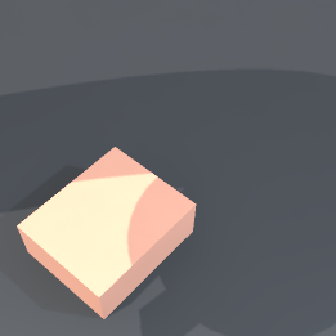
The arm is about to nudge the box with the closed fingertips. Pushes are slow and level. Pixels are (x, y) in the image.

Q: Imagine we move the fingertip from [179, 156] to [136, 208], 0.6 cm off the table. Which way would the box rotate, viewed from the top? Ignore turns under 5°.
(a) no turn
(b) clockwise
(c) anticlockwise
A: a
